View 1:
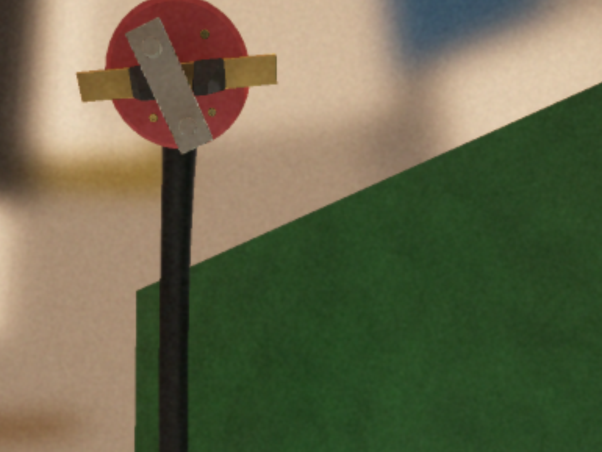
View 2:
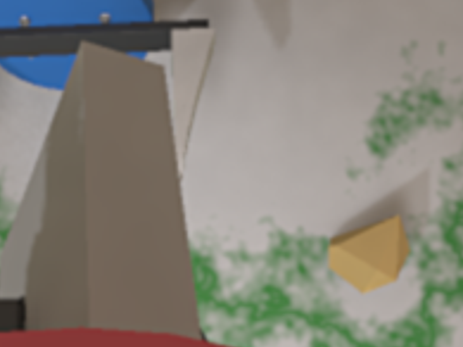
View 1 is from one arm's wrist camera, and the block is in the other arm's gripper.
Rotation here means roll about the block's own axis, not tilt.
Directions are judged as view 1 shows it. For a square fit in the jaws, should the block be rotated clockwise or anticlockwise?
clockwise
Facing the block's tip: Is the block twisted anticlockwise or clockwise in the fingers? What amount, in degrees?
anticlockwise, 19.0 deg
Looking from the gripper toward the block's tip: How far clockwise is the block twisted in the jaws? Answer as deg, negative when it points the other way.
19.0
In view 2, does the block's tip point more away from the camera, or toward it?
away
